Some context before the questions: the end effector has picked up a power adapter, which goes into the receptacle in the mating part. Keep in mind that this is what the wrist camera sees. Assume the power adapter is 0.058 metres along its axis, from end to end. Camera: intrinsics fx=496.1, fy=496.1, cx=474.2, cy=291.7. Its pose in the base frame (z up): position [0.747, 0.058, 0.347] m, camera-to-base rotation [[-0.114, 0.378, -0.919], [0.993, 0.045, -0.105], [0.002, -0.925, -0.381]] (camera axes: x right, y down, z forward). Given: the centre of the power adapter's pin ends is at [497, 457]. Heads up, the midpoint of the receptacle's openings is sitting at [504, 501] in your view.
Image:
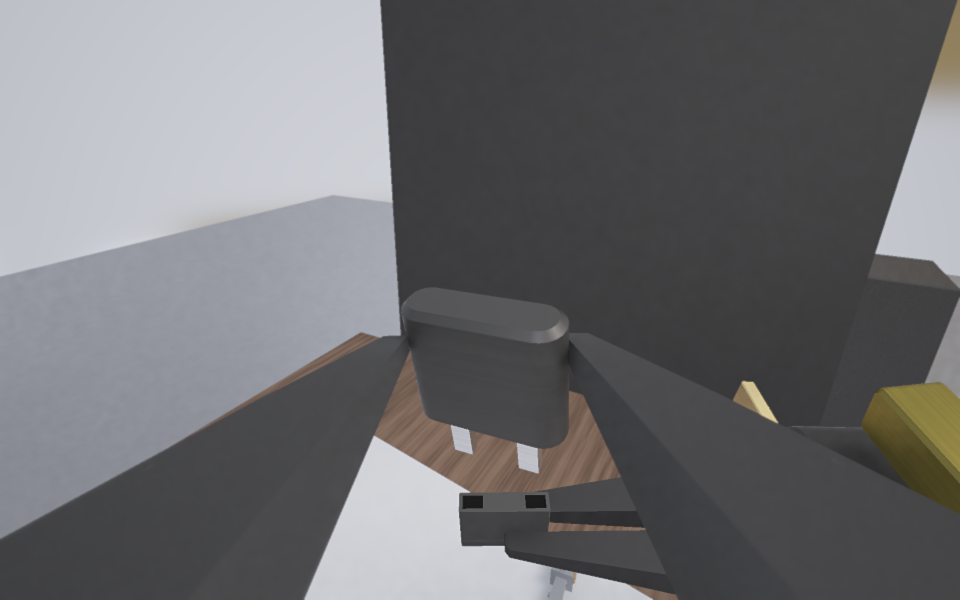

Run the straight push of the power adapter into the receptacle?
Not yet. Tilt the power adapter's tail end 4.7 degrees right and 3.0 degrees toward the camera, pivoting on its tip. Turn it 22.9 degrees counterclockwise, as seen from its tail end. Move the power adapter 2.3 mm right. Then push it straight in.
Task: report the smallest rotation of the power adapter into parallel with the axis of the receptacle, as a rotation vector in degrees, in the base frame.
[-5, 3, 1]
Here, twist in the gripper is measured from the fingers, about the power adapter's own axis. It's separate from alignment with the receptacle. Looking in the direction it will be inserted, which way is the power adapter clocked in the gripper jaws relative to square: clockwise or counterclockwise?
Clockwise
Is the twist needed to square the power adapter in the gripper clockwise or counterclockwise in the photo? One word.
counterclockwise
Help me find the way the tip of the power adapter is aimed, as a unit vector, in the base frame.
[-0.19, 0.08, -0.98]
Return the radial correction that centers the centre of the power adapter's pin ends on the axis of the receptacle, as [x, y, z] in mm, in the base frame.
[0.0, 2.3, 0.0]
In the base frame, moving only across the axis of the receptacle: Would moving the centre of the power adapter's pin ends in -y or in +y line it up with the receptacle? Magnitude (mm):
+y, 2.3 mm
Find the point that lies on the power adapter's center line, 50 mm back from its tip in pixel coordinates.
[483, 333]
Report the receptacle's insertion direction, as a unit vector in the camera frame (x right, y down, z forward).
[0.02, 0.81, 0.59]
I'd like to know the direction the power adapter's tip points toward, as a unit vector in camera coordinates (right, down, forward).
[0.10, 0.83, 0.54]
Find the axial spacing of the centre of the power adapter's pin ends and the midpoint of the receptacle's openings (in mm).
25.4 mm
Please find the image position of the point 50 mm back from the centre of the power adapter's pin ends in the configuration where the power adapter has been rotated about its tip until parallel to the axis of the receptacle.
[498, 339]
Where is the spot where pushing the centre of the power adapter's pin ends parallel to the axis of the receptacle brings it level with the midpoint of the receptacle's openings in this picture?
[497, 501]
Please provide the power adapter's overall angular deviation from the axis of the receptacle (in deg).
5.5 degrees
